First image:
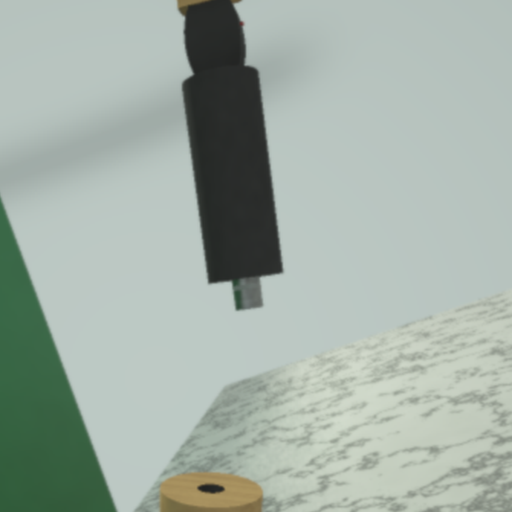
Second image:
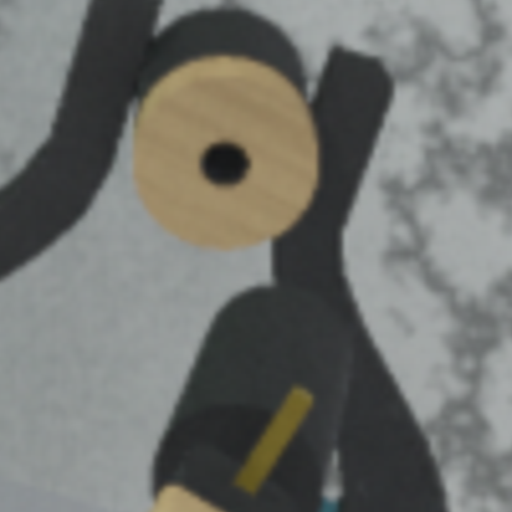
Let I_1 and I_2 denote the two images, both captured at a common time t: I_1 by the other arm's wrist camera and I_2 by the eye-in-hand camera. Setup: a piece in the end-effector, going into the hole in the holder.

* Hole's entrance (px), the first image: (211, 488)
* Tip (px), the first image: (249, 308)
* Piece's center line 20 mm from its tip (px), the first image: (232, 177)
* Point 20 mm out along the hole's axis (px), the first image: (215, 370)
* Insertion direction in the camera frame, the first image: [-0.02, 0.98, 0.20]
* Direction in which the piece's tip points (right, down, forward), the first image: [0.14, 0.99, 0.10]
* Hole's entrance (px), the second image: (224, 164)
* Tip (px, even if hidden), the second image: (283, 336)
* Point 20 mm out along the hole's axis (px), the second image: (229, 247)
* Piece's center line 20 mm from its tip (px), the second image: (258, 416)
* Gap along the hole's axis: 0.0302 m
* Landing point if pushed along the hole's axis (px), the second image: (269, 201)
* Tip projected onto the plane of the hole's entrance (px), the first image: (241, 494)
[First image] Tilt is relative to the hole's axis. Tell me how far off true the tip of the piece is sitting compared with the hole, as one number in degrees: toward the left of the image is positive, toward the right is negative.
-10°
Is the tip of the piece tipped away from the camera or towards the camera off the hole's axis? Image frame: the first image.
Towards
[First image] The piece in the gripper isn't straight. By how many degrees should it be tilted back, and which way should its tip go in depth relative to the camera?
5°, tip away from the camera
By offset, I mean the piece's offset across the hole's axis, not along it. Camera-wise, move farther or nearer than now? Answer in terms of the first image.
Farther
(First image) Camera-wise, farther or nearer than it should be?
Nearer
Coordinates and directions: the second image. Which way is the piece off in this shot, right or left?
It's off to the right.
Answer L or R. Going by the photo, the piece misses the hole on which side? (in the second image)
R
